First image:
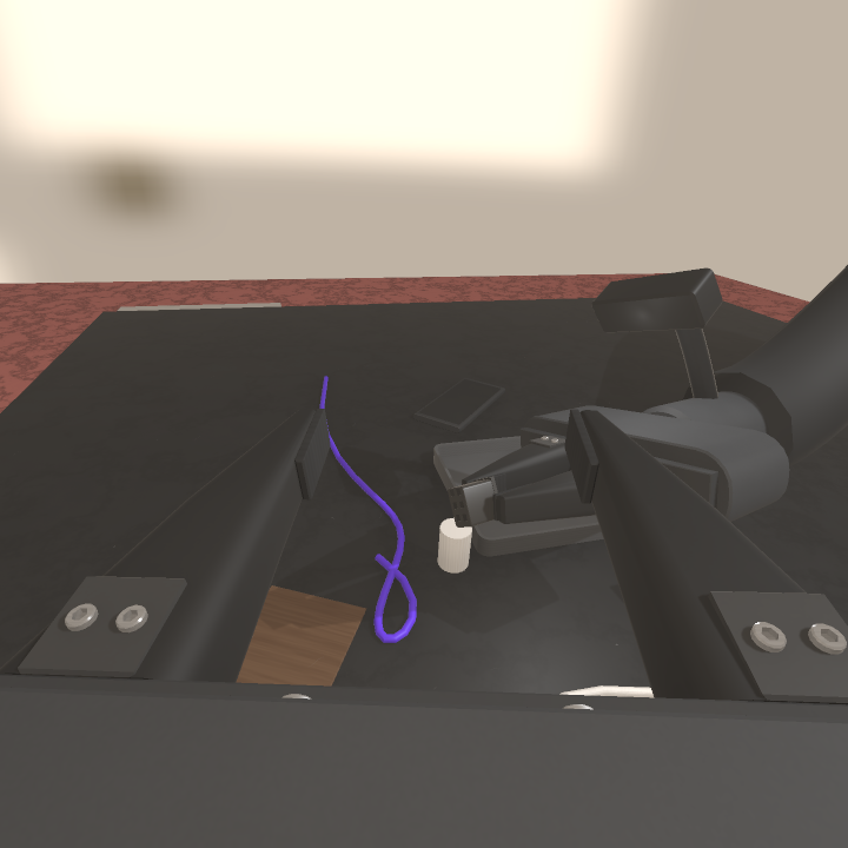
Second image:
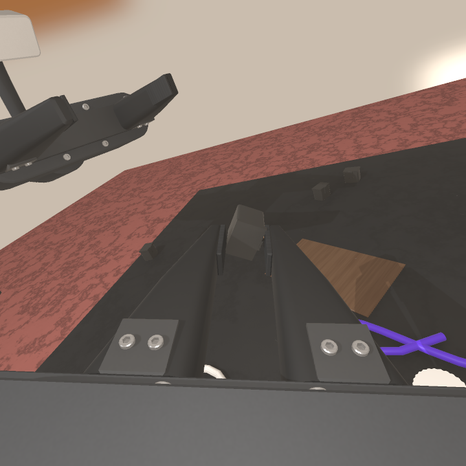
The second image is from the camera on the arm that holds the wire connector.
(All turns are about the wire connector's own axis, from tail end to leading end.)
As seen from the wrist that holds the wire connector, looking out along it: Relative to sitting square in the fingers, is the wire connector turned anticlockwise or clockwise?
clockwise

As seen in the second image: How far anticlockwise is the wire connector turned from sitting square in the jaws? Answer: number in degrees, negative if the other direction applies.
-20

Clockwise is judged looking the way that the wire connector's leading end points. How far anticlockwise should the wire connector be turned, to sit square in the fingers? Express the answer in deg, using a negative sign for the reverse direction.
20

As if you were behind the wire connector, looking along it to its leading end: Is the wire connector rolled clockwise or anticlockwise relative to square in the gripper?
clockwise
